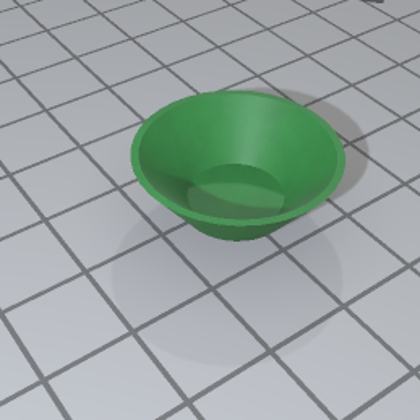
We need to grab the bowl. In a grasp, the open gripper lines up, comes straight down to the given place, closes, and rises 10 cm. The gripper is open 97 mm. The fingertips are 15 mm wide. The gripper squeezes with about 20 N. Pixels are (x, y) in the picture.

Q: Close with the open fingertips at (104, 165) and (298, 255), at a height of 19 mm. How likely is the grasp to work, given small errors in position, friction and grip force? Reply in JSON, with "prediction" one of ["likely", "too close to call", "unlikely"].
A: {"prediction": "too close to call"}
